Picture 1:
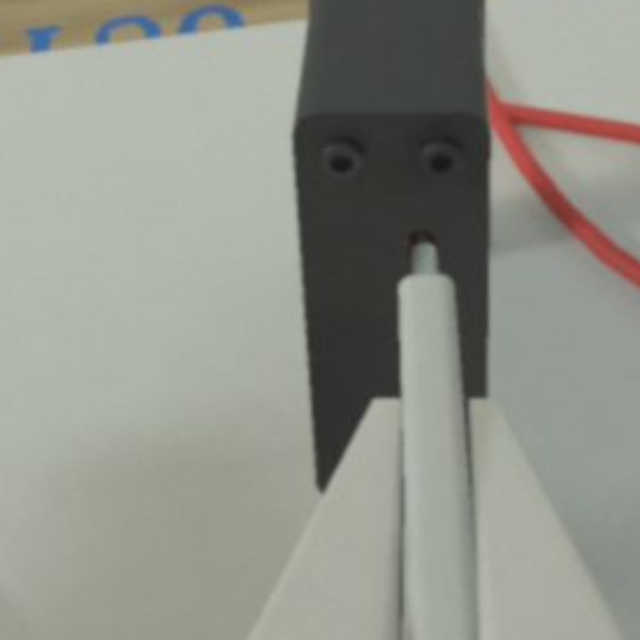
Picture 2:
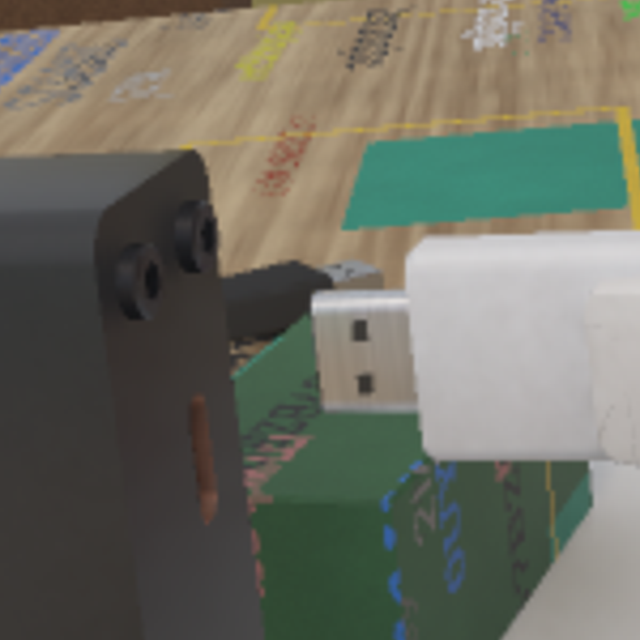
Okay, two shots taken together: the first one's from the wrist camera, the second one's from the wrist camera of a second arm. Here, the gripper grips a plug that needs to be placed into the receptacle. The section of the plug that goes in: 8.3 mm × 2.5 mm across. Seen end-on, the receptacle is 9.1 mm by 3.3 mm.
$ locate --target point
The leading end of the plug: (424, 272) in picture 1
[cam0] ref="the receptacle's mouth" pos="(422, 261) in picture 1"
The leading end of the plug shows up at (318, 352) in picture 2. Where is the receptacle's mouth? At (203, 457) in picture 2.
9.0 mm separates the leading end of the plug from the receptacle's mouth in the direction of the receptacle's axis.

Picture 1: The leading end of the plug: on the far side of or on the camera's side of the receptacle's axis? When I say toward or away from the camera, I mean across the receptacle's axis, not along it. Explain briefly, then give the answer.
Picture 1: tip at (424, 272), receptacle at (422, 261)
Picture 2: tip at (318, 352), receptacle at (203, 457)
Let g be the gap along the axis, d the offset away from picture 1's camera, and s the offset to the right in picture 1
s ≈ 0.2 mm
In picture 1 it looks 1.1 mm out along the axis: 0.7 g + 0.71 d = 1.1
In picture 2 it looks -7.0 mm across the axis (down is positive): 0.94 d - 0.35 s = -7.0
Solving: g = 9.0 mm, d = -7.4 mm
=> Camera's side
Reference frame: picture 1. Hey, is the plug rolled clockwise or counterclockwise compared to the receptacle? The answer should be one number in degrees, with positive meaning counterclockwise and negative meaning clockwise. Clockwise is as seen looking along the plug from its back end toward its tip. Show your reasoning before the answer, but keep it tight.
Across its tip, its midline runs from (411, 273) to (436, 272)
Matched to the receptacle, that would run from (411, 273) to (436, 272)
So it's rolled about 0°
=> 0
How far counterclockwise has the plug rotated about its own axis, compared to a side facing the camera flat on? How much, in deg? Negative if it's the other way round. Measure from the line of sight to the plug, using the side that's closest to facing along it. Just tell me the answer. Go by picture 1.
-1
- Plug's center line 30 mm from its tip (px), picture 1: (438, 553)
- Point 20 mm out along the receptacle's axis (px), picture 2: (490, 461)
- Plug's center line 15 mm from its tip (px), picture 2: (543, 347)
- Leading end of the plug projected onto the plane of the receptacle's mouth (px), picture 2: (191, 353)
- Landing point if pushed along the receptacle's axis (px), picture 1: (424, 209)
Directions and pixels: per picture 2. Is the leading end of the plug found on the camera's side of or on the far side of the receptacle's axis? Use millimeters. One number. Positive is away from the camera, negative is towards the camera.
-2.3
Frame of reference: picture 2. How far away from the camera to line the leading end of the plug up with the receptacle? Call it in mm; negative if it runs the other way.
2.3
